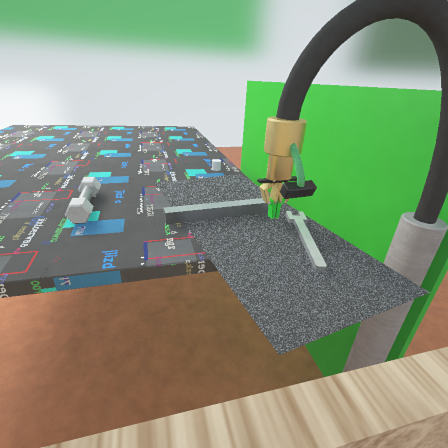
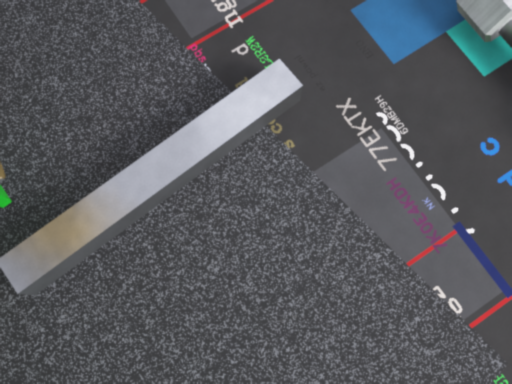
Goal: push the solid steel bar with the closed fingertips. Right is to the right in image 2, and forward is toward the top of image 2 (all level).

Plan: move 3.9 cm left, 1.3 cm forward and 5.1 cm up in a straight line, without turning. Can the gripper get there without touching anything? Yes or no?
Yes
